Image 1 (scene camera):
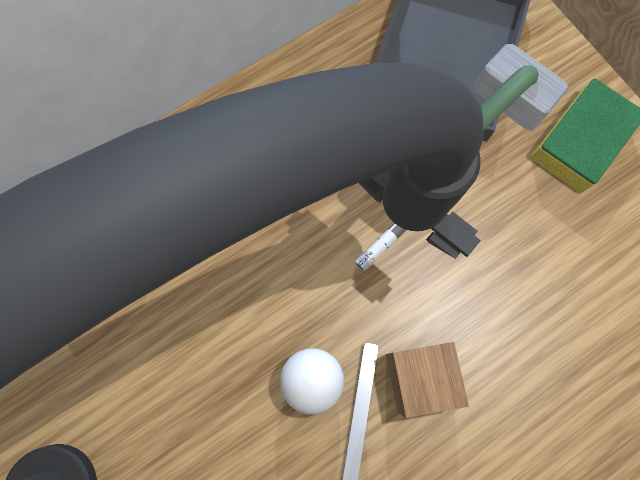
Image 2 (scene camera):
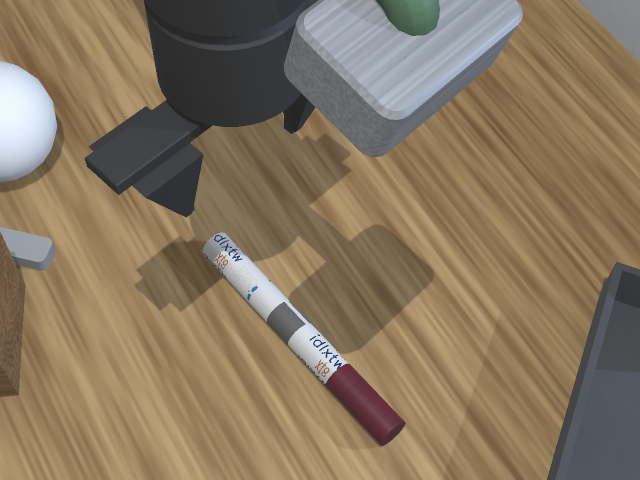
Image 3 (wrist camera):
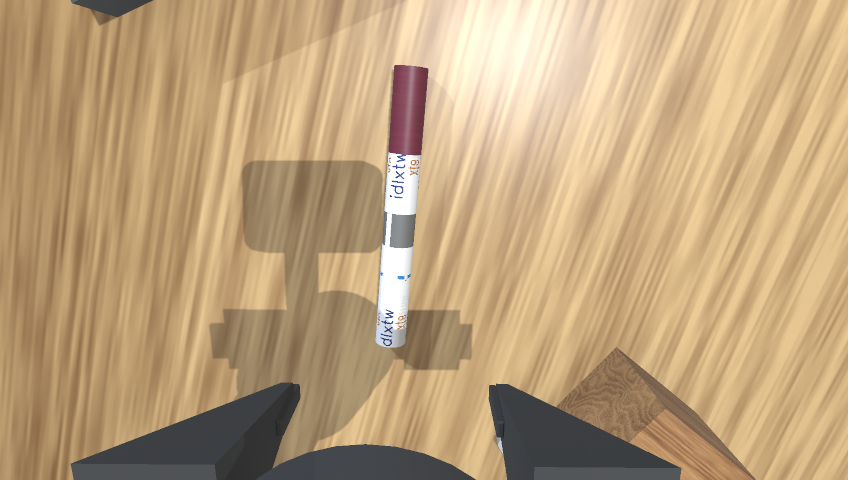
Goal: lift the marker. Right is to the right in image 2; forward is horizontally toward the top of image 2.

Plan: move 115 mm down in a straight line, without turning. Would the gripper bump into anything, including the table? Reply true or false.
false
